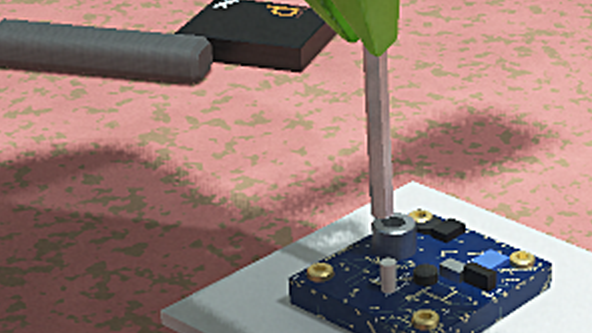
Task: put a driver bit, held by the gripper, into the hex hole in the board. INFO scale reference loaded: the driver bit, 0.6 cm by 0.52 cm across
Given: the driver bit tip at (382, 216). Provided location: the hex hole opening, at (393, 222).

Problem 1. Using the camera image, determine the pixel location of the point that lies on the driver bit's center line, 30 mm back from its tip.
(377, 100)
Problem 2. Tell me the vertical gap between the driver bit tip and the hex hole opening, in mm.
3.1 mm
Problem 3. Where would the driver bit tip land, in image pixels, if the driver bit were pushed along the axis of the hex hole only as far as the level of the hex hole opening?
(382, 227)
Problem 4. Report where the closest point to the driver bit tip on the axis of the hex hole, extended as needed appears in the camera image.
(393, 211)
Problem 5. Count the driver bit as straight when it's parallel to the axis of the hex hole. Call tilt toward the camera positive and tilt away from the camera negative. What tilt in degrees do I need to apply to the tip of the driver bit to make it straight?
-12°
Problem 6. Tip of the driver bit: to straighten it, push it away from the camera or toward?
Away
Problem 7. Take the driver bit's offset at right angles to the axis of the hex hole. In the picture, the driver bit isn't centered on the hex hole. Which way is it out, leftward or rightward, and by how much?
Leftward, 2.8 mm
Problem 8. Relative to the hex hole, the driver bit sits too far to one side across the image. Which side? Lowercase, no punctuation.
left
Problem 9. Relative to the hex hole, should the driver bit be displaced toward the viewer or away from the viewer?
Away from the viewer
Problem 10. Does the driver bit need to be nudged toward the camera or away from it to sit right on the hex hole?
Away from it
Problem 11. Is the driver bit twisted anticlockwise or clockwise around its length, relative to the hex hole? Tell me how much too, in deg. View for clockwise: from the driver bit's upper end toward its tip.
Can't tell exactly from this view: probably between 19° clockwise and 21° anticlockwise. I'd look again from closer, or from another side.
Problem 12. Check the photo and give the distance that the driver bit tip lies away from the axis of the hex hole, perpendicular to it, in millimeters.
3.7 mm
